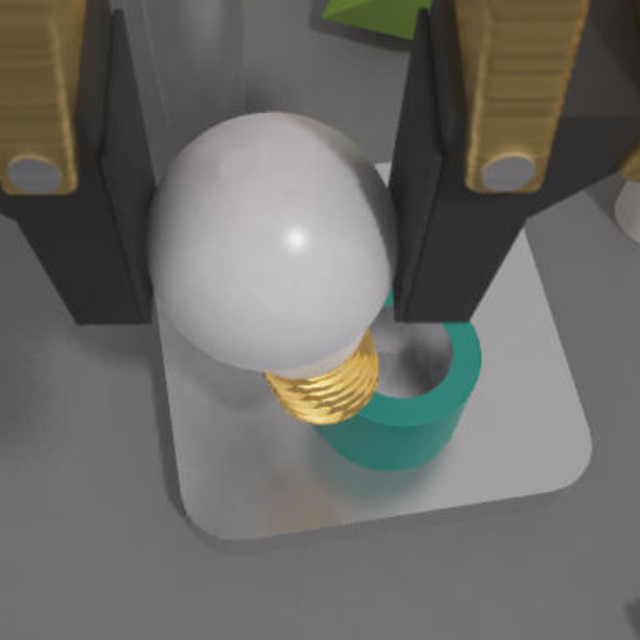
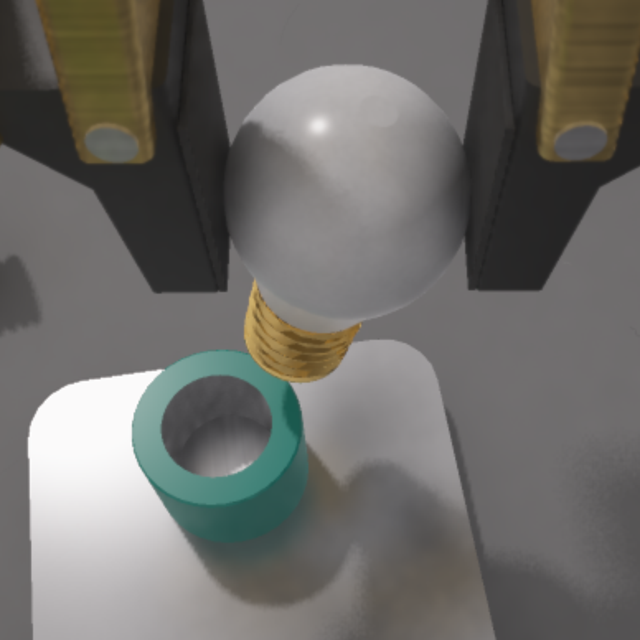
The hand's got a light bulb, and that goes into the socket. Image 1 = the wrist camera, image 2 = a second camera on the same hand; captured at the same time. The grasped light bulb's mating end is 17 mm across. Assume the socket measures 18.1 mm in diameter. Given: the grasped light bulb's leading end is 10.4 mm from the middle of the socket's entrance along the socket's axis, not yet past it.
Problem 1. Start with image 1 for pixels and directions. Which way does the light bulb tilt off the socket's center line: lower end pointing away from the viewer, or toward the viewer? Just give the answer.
away
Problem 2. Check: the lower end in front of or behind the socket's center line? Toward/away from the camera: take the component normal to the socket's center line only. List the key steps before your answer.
Image 1: lower end at [326, 377], socket at [399, 350]
Image 2: lower end at [295, 337], socket at [216, 424]
Let g be the gap along the axis, d the offset away from image 1's camera, and s the offset to the right in image 1
s ≈ -10.7 mm
In image 1 it looks -6.7 mm out along the axis: 0.5 g + 0.86 d + 0.06 s = -6.7
In image 2 it looks 8.8 mm out along the axis: 0.41 g - 0.76 d + 0.5 s = 8.8
Solving: g = 10.3 mm, d = -13.0 mm
Answer: in front
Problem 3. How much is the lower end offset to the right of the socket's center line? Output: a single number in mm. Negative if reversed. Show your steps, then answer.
Lower end at [326, 377], socket at [399, 350]
Gap along the axis ≈ 10.4 mm
Pushed straight in, it lands at [323, 406]
Its miss has a component of 64.2 px to the left
Scale that way ≈ 5.97 px/mm
Offset = 64.2 / 5.97 = 10.8 mm
Answer: -10.8
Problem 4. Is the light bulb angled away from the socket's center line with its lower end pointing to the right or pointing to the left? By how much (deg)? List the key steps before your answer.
Lower end at [326, 377]
50 mm back along its center line: [240, 168]
If it were straight, that would be at [352, 155]
The difference has a component of 107.8 px to the left
At about 9.59 px/mm, that's 107.8 / 9.59 = 11.2 mm
Its tail end leans asin(11.2 / 50) = 13° that way, so its lower end points to the right
Answer: 13° right
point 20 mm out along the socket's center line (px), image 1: [416, 285]
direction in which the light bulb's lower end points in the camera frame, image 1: [0.23, 0.36, 0.90]
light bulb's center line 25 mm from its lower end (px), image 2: [328, 247]
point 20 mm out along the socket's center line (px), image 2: [196, 370]
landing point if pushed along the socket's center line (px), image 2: [299, 367]
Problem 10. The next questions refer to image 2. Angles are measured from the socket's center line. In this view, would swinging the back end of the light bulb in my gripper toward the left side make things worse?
No
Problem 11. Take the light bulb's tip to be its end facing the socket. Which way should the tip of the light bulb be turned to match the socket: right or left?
Right
